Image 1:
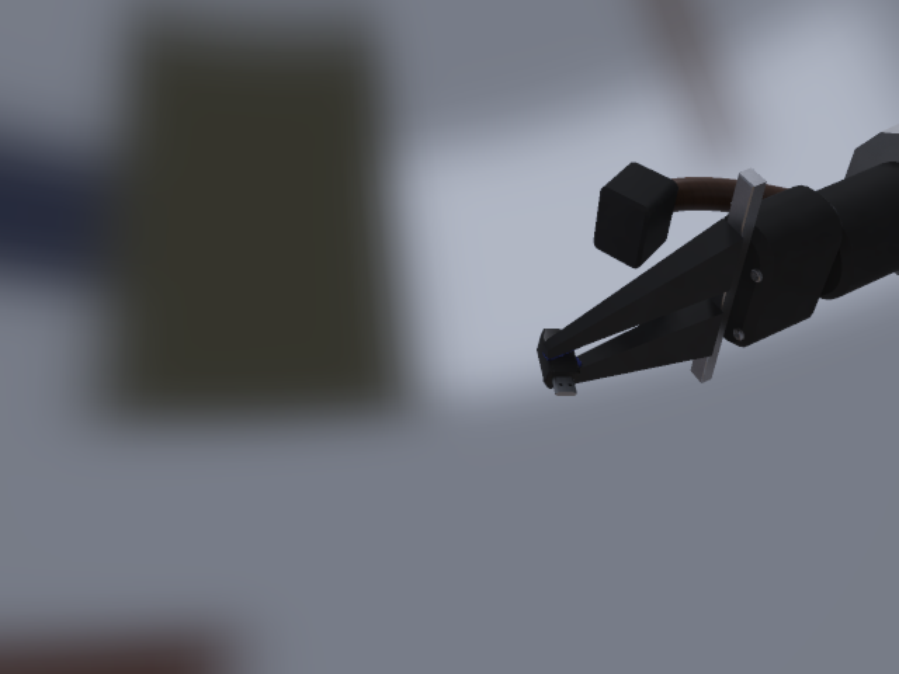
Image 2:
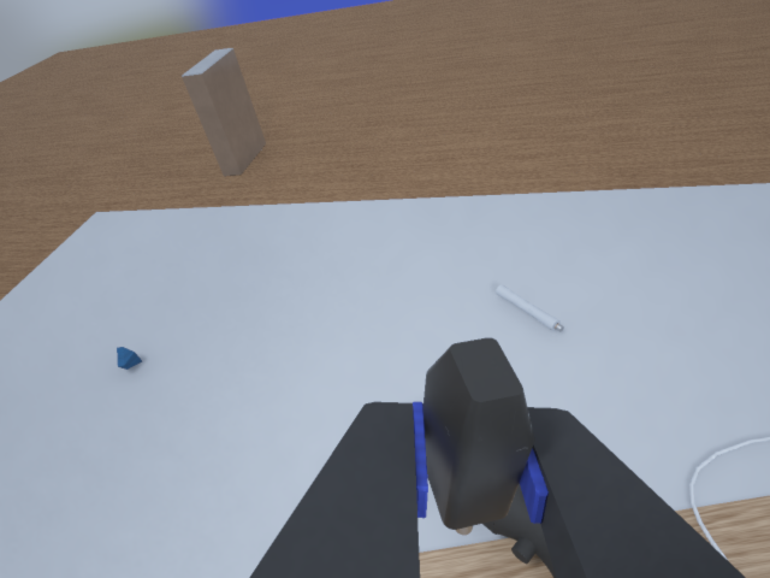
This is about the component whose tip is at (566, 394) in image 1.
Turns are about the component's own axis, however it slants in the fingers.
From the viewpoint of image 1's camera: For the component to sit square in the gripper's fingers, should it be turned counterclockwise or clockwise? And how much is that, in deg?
16° counterclockwise
